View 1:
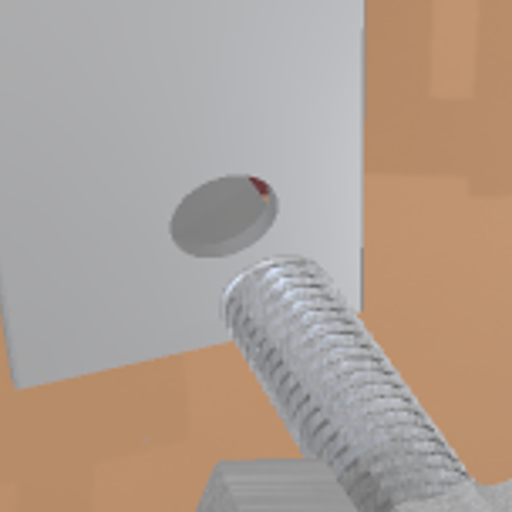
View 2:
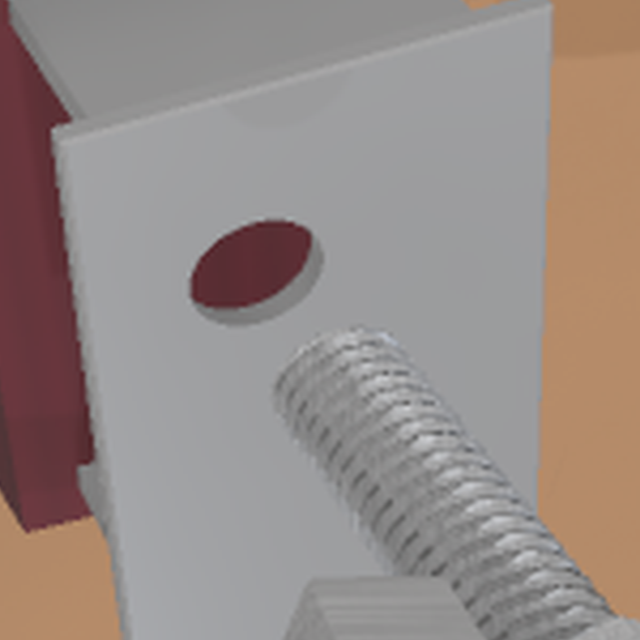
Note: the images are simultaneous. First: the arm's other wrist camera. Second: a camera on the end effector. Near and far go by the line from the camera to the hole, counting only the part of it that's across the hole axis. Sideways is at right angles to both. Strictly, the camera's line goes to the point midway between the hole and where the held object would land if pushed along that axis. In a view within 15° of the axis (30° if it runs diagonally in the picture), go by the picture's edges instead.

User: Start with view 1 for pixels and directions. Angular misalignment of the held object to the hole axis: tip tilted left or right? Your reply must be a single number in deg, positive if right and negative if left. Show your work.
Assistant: Tip at [271, 294]
20 mm back along its center line: [372, 447]
If it were straight, that would be at [377, 447]
The difference has a component of 4.7 px left
At about 13.17 px/mm, that's 4.7 / 13.17 = 0.4 mm
Its rear end leans asin(0.4 / 20) = 1° that way, so its tip points right
=> +1

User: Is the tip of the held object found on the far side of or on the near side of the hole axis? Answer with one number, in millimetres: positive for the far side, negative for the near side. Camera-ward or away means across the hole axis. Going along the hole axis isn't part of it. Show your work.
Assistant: View 1: tip at [271, 294], hole at [223, 217]
View 2: tip at [334, 376], hole at [256, 274]
Let g be the gap along the axis, d the offset away from view 1's camera, and s the offset to the right in view 1
s ≈ -0.4 mm
In view 1 it looks 8.2 mm out along the axis: 0.69 g + 0.72 d = 8.2
In view 2 it looks 9.1 mm out along the axis: 0.7 g - 0.71 d = 9.1
Solving: g = 12.4 mm, d = -0.5 mm
=> -0.5

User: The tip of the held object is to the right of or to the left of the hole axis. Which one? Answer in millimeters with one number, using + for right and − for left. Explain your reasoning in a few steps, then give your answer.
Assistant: Tip at [271, 294], hole at [223, 217]
Gap along the axis ≈ 12.4 mm
Pushed straight in, it lands at [217, 215]
Its miss has a component of 4.1 px left
Scale that way ≈ 10.87 px/mm
Offset = 4.1 / 10.87 = 0.4 mm
=> -0.4
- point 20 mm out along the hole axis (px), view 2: [374, 443]
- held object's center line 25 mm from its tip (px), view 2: [520, 627]
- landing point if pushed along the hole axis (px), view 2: [263, 276]

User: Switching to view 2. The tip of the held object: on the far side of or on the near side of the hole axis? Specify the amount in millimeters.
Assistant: far side, 0.6 mm
